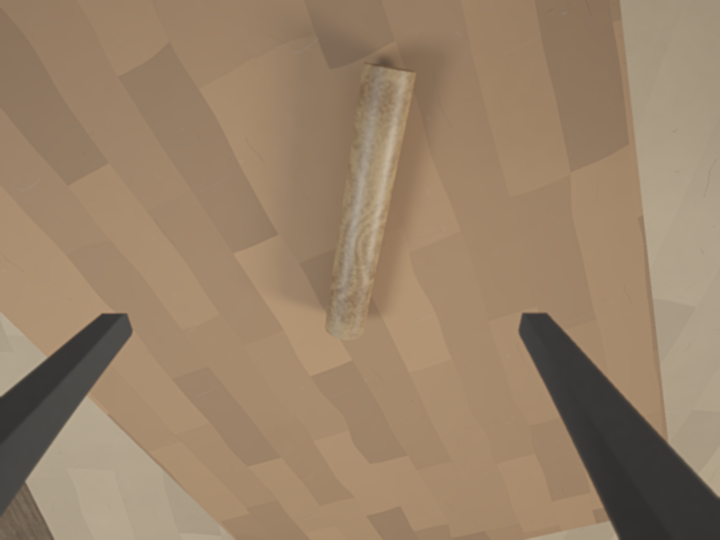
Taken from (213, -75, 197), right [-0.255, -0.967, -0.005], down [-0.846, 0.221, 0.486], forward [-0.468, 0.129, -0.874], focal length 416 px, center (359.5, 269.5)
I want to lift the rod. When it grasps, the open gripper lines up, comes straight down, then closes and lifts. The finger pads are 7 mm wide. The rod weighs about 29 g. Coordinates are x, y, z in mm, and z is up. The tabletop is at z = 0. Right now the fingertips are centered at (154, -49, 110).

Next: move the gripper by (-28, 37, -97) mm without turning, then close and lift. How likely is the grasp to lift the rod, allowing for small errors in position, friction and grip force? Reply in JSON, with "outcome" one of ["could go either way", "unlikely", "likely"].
{"outcome": "could go either way"}

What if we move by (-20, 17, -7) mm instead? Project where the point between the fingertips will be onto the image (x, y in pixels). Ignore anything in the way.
(293, 372)

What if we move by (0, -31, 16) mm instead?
(457, 336)
